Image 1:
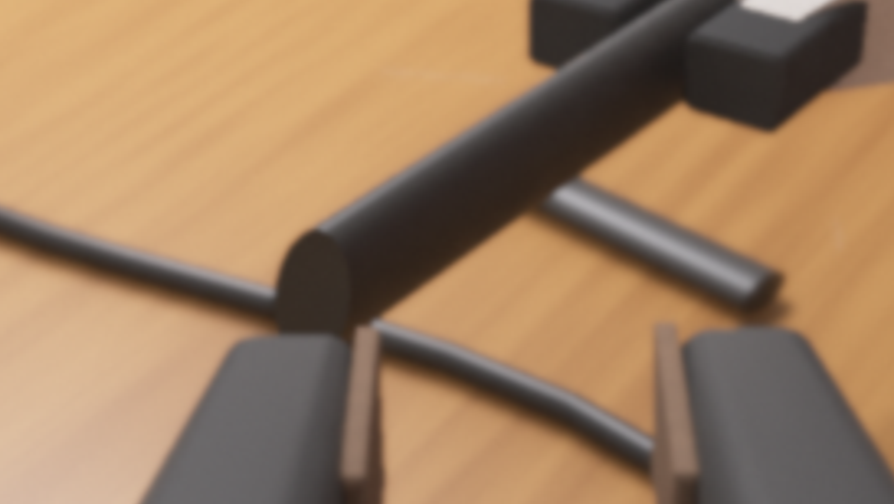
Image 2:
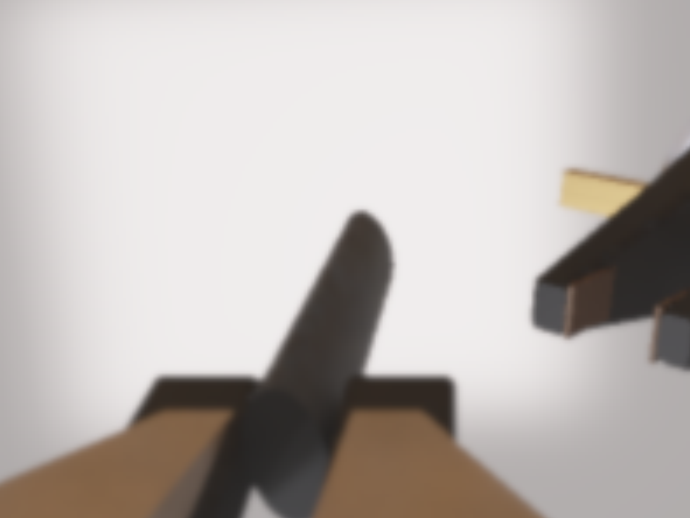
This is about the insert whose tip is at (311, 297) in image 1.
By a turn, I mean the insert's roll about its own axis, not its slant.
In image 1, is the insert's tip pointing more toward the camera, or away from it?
Toward
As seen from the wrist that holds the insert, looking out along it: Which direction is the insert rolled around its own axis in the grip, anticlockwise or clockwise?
Anticlockwise
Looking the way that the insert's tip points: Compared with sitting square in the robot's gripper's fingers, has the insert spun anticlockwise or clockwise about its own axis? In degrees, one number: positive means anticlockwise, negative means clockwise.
12
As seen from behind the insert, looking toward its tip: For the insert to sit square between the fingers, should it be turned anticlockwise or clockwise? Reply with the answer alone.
Clockwise
